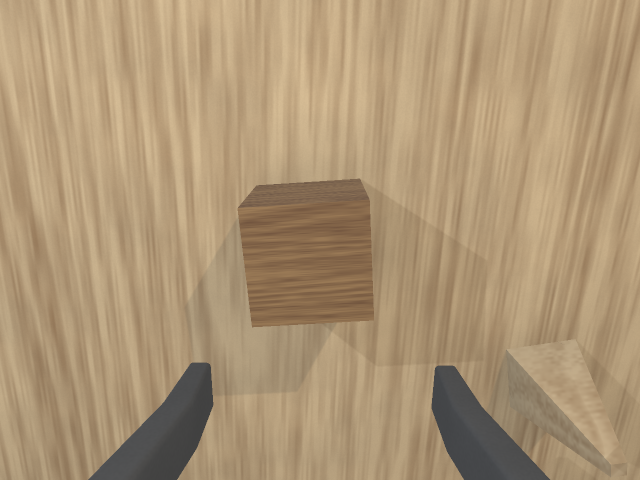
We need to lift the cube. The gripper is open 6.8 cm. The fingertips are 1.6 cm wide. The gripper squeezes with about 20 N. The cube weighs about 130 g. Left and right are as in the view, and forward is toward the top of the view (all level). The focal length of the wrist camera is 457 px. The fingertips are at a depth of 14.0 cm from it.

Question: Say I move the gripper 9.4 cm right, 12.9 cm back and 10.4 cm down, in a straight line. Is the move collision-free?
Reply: Yes.

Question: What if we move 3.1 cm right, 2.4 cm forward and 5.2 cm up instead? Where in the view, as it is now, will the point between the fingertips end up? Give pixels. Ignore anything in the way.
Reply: (490, 443)

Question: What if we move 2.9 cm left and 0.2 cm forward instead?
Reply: (227, 380)

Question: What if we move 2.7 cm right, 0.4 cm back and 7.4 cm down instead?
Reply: (382, 300)

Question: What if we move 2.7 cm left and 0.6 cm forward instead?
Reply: (232, 369)
